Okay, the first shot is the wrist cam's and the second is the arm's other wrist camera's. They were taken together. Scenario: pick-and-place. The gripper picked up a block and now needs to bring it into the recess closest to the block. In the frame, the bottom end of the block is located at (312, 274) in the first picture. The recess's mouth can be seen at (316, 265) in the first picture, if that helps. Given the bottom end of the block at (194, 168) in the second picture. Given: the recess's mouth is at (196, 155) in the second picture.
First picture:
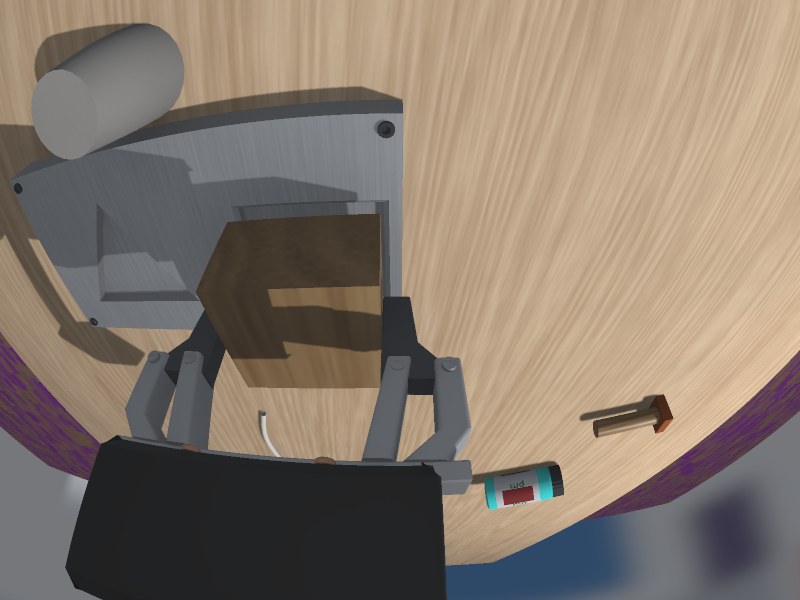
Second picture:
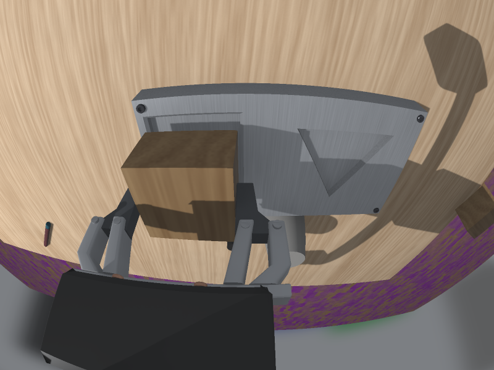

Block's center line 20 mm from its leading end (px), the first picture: (305, 312)
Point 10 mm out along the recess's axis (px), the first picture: (312, 281)
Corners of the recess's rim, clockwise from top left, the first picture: (236, 210), (383, 204), (386, 313), (267, 312)
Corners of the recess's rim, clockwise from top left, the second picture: (146, 119), (239, 115), (241, 186), (165, 186)
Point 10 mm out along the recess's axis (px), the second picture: (194, 164)
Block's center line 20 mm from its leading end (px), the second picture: (188, 190)
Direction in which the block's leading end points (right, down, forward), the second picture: [0.03, -0.68, 0.74]
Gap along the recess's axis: 10 mm
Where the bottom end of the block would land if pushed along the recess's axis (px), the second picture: (197, 159)
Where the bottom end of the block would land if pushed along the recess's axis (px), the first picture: (315, 258)
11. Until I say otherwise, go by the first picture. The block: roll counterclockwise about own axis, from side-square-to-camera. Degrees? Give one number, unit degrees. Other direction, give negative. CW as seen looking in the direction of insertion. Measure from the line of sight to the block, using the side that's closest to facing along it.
16
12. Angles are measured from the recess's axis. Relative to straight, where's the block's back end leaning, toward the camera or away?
It's leaning away from the camera.
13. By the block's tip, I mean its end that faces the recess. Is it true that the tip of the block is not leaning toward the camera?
No
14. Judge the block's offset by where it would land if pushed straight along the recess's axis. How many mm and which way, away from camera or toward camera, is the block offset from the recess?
4 mm toward the camera.
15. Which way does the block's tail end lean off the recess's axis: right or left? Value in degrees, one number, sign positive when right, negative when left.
2
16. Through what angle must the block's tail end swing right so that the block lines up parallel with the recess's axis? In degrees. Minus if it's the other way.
-2
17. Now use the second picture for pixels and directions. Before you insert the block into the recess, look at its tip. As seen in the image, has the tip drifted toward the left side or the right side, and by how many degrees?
The right side, 2 degrees
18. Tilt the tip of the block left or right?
Left
